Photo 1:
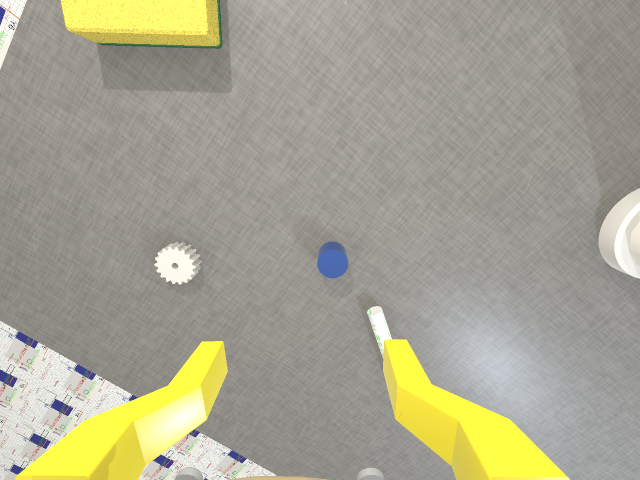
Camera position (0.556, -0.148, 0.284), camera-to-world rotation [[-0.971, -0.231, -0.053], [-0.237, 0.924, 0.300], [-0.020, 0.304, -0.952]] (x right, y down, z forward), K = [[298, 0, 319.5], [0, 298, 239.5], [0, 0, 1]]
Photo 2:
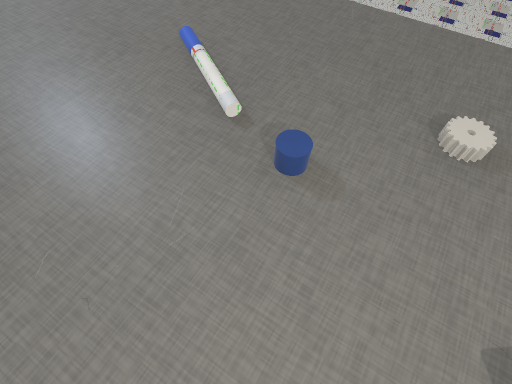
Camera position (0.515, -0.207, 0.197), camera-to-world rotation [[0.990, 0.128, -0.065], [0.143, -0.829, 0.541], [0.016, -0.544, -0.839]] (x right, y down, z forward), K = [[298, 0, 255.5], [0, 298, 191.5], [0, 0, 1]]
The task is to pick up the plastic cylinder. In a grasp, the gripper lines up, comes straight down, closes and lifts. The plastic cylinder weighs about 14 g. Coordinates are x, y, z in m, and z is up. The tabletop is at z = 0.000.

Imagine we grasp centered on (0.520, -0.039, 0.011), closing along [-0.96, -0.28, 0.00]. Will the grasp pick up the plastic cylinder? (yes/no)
yes
